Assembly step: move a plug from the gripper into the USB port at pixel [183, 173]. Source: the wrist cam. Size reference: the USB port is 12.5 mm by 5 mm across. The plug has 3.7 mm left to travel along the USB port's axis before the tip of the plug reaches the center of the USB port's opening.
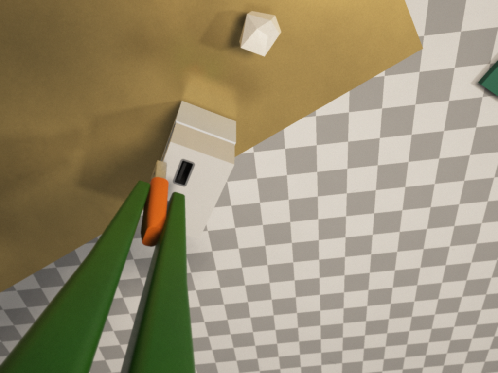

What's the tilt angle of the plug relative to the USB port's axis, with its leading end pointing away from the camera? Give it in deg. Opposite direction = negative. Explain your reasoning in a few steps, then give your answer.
If it were straight, the plug would be seen about 33° from end-on
It's seen about 41° from end-on
Its tail end leans 41 - 33 = 8° further from the camera, so its leading end points nearer to the camera
So: -8
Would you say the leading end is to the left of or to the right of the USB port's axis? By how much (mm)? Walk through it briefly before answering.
Leading end at (158,171), USB port at (183,173)
Gap along the axis ≈ 3.7 mm
Pushed straight in, it lands at (159,166)
Its miss has a component of 24.5 px to the left
Scale that way ≈ 2.25 px/mm
Offset = 24.5 / 2.25 = 10.9 mm
So: 10.9 mm left
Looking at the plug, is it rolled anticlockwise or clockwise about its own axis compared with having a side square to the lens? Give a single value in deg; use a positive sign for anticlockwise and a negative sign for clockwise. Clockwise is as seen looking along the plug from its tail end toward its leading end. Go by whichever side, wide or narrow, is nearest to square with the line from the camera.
-11
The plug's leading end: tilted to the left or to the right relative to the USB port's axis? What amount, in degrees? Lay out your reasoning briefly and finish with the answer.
Leading end at (158,171)
30 mm back along its center line: (153,221)
If it were straight, that would be at (145,211)
The difference has a component of 9.7 px to the right
At about 2.66 px/mm, that's 9.7 / 2.66 = 3.6 mm
Its tail end leans asin(3.6 / 30) = 7° that way, so its leading end points to the left
So: 7 degrees left
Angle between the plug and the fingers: 8 degrees
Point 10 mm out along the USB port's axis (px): (181,184)
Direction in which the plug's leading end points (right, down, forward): [-0.10, -0.68, 0.72]
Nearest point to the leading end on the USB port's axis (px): (182,177)
